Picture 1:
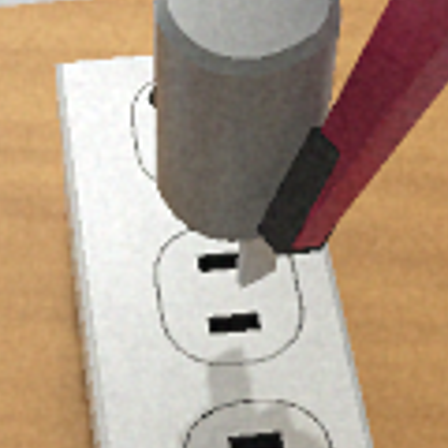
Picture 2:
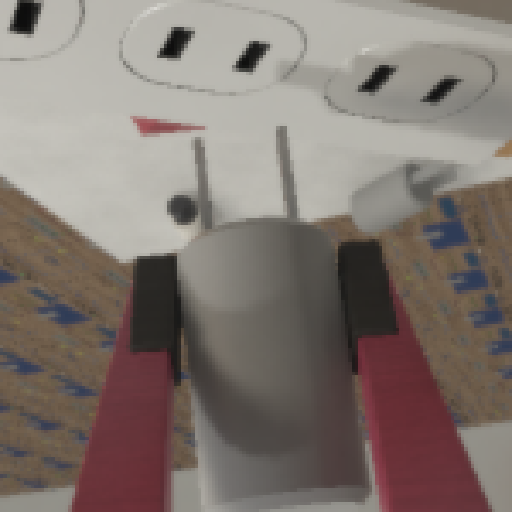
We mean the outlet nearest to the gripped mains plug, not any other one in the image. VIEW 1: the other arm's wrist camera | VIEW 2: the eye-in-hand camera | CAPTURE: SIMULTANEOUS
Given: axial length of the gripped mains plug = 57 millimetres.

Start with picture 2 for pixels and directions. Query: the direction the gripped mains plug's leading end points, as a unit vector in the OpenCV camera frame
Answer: [-0.12, -0.95, 0.30]
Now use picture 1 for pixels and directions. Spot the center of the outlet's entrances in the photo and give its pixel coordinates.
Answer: [228, 292]
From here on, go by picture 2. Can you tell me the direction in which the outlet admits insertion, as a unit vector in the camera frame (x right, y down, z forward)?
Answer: [-0.08, -0.94, 0.32]
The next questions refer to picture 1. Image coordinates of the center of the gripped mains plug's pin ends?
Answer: [234, 249]
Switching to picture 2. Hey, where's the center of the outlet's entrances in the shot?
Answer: [214, 50]
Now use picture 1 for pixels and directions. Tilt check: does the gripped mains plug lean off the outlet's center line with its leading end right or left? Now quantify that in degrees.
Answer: 0°
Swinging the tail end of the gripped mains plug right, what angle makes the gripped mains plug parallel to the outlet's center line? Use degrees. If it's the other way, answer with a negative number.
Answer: 0
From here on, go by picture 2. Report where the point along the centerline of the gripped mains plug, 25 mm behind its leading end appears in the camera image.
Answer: [260, 293]
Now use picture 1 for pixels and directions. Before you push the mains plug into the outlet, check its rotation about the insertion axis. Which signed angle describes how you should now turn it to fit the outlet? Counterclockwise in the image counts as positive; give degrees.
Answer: -24°
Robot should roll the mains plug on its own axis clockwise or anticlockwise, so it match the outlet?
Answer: clockwise
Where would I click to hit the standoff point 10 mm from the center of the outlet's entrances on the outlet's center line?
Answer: [230, 254]
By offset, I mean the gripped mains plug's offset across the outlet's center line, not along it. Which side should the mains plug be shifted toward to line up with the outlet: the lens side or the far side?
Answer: the far side
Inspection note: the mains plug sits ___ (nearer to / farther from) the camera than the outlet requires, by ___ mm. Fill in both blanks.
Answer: Nearer to, 3.1 mm
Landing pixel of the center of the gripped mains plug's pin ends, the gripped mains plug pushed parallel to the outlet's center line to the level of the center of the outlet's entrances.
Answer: [231, 307]
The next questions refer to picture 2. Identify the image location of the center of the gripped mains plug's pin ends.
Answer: [239, 140]
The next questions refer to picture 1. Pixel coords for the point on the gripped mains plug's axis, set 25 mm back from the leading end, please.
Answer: [239, 150]
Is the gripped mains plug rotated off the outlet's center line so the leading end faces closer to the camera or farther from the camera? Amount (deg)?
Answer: 3° farther
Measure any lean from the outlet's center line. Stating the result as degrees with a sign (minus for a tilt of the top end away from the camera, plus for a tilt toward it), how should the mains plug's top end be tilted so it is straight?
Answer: -3°
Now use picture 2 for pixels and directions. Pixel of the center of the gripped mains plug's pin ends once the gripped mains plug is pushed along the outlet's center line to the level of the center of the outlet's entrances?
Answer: [232, 53]
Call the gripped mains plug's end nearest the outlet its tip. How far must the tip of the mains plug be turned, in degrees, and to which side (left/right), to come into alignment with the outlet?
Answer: 3 degrees, right
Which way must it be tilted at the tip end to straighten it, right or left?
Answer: right
